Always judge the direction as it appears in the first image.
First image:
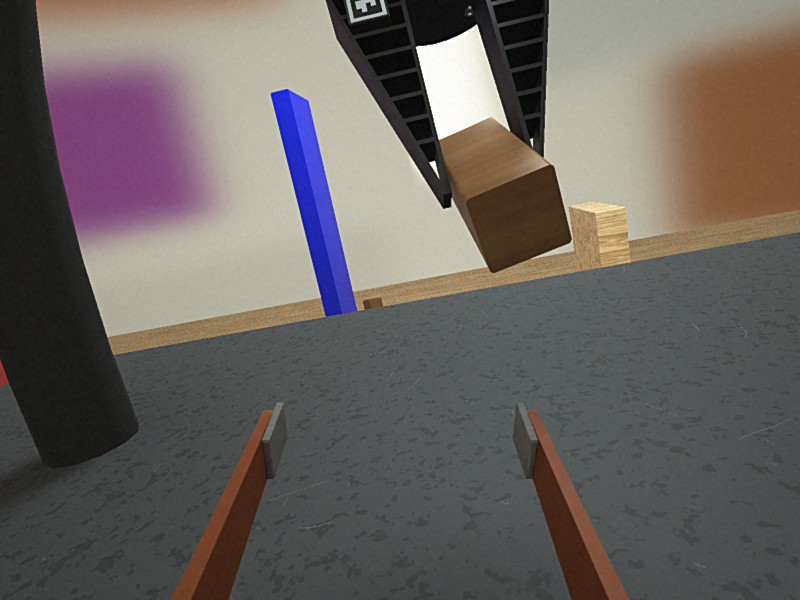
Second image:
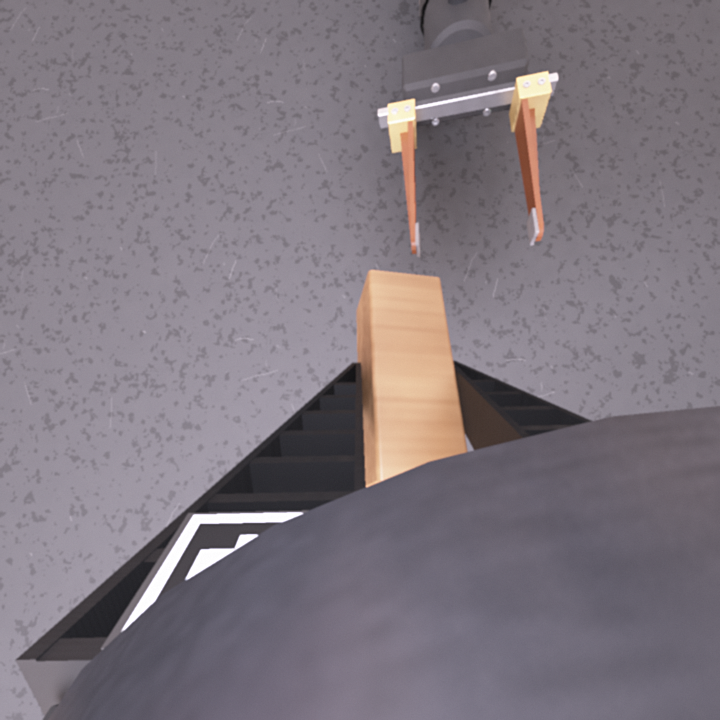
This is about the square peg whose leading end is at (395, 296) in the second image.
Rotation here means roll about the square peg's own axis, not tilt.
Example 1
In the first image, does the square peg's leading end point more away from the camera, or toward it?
toward

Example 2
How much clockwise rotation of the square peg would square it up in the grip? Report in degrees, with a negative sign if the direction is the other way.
11

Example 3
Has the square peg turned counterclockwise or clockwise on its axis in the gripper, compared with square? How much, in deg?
counterclockwise, 11°

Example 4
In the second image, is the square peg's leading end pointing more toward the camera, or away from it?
away
